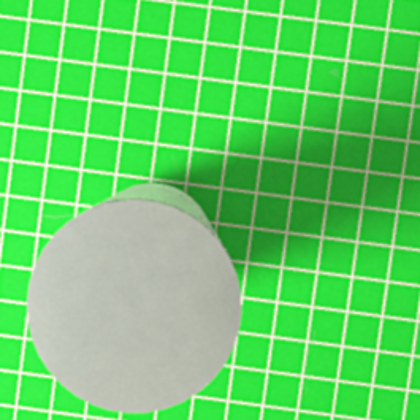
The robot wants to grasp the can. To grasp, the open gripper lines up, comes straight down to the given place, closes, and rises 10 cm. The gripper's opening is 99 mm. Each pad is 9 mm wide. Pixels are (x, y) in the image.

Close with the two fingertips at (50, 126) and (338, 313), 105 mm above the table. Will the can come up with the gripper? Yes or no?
No
